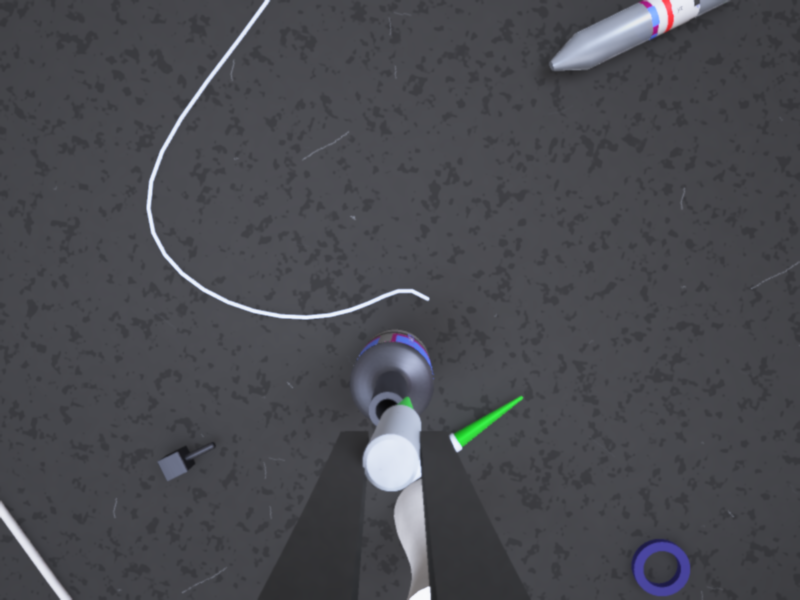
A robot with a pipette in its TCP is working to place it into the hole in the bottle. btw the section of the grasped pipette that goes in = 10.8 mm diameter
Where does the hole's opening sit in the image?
x=387, y=410
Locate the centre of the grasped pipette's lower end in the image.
x=407, y=399
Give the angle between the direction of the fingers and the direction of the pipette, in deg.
18
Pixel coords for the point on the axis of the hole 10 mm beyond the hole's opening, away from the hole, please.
x=386, y=416
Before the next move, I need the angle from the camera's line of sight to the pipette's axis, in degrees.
9
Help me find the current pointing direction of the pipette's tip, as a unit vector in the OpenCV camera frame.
[0.06, 0.04, 1.00]
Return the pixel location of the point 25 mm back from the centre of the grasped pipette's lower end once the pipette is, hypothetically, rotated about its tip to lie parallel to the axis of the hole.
x=406, y=415
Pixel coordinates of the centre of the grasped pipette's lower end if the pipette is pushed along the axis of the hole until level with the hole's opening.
x=407, y=384
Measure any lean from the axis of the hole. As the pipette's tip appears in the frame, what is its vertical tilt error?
Tip tilted down
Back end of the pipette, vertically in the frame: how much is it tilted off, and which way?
5°, up
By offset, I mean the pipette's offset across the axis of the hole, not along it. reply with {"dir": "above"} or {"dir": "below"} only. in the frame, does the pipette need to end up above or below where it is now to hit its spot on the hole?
{"dir": "below"}
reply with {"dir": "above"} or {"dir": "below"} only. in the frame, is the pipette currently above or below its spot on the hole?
{"dir": "above"}
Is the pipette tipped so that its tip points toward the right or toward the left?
Its tip points toward the right.
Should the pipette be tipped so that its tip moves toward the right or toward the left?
Its tip should move toward the left.
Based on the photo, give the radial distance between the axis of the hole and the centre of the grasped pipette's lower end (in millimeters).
15.3
